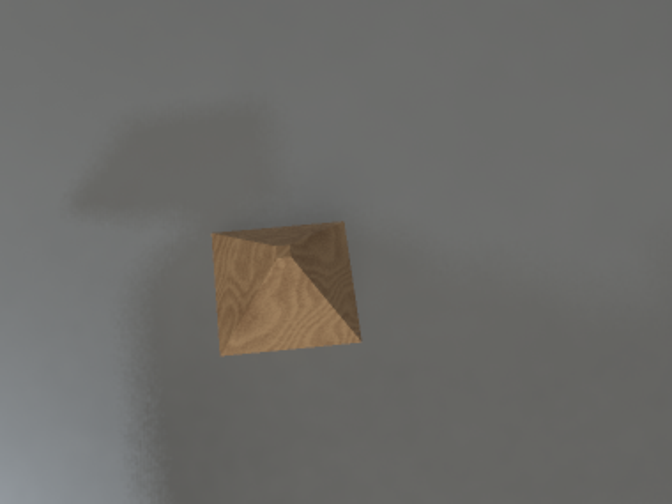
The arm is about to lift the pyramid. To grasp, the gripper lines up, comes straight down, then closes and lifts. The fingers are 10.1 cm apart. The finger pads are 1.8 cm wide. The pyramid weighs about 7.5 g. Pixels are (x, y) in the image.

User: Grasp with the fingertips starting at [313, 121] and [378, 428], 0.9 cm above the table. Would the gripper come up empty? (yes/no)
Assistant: yes
